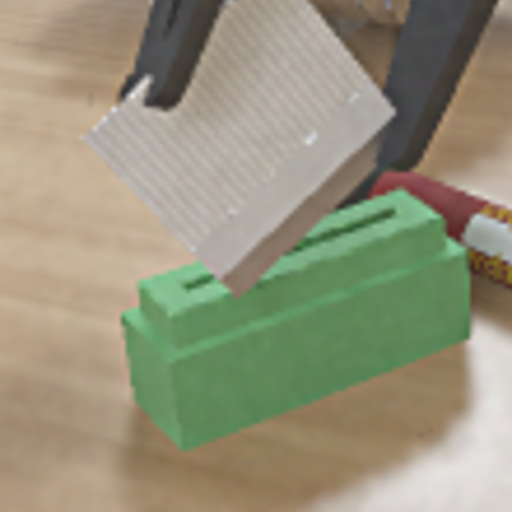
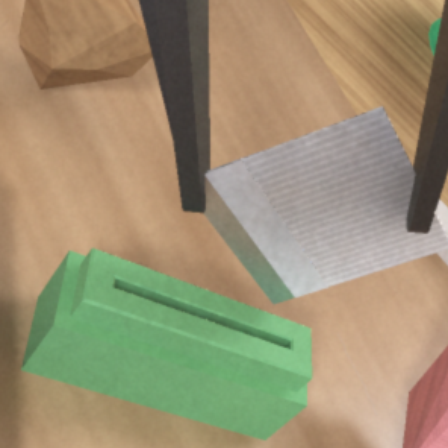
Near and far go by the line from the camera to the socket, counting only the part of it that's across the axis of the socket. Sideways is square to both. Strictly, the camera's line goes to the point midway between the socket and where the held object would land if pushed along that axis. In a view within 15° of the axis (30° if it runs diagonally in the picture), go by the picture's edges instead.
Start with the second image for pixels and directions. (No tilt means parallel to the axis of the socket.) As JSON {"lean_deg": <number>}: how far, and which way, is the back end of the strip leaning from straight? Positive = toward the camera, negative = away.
{"lean_deg": -16}

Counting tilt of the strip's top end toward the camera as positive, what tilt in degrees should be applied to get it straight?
16°

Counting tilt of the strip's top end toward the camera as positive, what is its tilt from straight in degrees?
-16°

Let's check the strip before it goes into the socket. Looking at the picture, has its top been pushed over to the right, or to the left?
Right

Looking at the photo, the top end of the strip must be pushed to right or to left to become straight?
left

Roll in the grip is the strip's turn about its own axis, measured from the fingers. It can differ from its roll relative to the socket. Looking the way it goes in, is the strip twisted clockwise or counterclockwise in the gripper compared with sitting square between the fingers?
It's twisted counterclockwise in the gripper.

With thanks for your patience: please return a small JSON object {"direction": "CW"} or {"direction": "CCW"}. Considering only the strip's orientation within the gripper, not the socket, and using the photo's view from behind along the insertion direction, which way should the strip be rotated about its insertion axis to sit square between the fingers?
{"direction": "CW"}

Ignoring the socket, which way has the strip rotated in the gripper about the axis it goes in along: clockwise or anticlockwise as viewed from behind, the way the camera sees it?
anticlockwise

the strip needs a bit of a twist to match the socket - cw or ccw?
ccw

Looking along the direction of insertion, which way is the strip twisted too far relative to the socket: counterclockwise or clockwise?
clockwise

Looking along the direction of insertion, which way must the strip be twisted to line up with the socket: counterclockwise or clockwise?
counterclockwise

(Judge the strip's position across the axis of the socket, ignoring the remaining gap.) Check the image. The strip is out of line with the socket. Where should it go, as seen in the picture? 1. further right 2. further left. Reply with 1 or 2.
1

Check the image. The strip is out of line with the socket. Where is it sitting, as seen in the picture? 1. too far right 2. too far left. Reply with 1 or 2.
2

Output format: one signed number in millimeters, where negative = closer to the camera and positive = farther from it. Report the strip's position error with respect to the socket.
6.3
